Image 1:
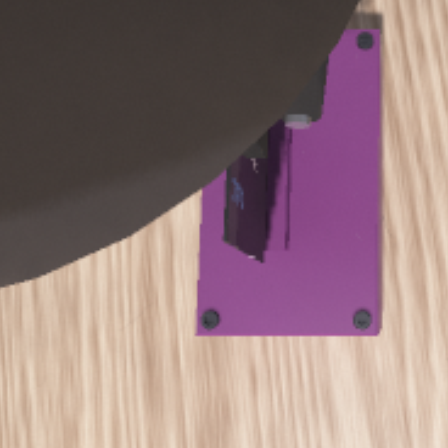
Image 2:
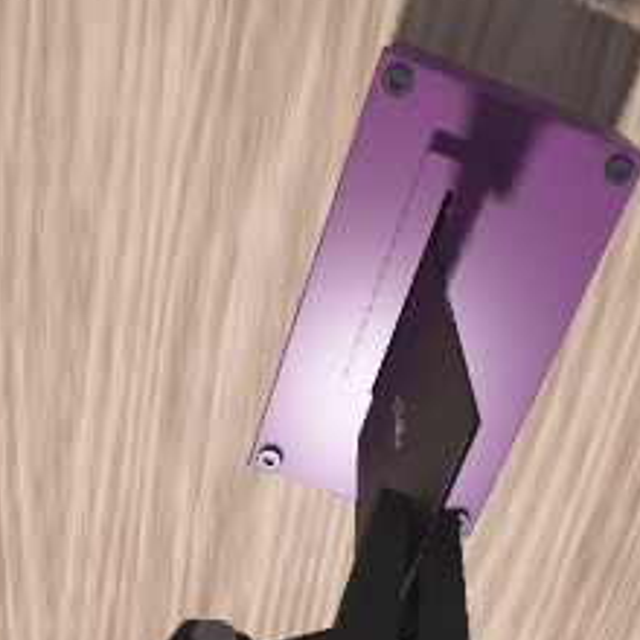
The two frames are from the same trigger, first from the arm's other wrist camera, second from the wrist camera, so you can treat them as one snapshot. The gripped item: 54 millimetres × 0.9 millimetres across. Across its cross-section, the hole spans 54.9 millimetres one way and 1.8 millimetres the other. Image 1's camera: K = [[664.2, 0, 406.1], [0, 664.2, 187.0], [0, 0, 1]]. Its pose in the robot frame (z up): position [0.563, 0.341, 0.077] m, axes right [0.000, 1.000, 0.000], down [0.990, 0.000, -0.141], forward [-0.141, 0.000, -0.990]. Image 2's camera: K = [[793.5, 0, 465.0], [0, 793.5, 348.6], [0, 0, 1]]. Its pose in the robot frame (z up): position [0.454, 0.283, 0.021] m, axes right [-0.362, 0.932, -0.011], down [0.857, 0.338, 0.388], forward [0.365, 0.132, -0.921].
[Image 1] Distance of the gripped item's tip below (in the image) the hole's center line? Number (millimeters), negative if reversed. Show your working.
Tip at (265, 186), hole at (265, 154)
Gap along the axis ≈ 0.9 mm
Pushed straight in, it lands at (266, 187)
Its miss has a component of 32.9 px down in the image
Scale that way ≈ 2.76 px/mm
Offset = 32.9 / 2.76 = 11.9 mm
So: 11.9

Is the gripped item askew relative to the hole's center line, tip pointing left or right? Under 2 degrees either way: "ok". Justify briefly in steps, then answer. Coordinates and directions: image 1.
Tip at (265, 186)
30 mm back along its center line: (256, 170)
If it were straight, that would be at (245, 172)
The difference has a component of 11.1 px right
At about 3.23 px/mm, that's 11.1 / 3.23 = 3.4 mm
Its rear end leans asin(3.4 / 30) = 7° that way, so its tip points left
So: Left

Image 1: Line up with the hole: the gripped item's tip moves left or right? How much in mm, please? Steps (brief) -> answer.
Tip at (265, 186), hole at (265, 154)
Gap along the axis ≈ 0.9 mm
Pushed straight in, it lands at (266, 187)
Its miss has a component of 1.3 px right
Scale that way ≈ 2.8 px/mm
Offset = 1.3 / 2.8 = 0.5 mm
So: Left, 0.5 mm
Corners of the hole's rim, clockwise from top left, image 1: (265, 81), (270, 81), (266, 229), (260, 229)
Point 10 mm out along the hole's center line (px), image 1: (259, 148)
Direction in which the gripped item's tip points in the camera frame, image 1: [-0.11, 0.17, 0.98]
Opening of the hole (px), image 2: (409, 298)
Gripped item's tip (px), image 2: (394, 343)
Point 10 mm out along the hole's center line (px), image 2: (406, 313)
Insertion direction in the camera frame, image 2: [0.01, -0.39, 0.92]
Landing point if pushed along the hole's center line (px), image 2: (395, 342)

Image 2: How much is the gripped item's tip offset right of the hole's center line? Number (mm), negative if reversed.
-1.0

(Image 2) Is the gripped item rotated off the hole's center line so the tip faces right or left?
Left

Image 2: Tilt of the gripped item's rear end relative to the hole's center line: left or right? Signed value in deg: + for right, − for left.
7
